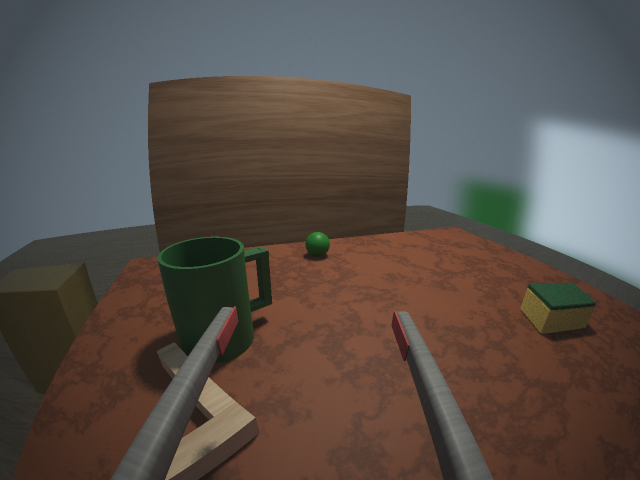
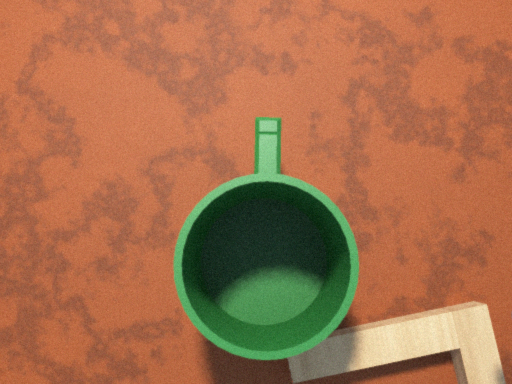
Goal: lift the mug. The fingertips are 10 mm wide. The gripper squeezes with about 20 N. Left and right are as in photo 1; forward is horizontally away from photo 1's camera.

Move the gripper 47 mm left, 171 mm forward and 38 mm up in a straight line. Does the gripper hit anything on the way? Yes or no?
No
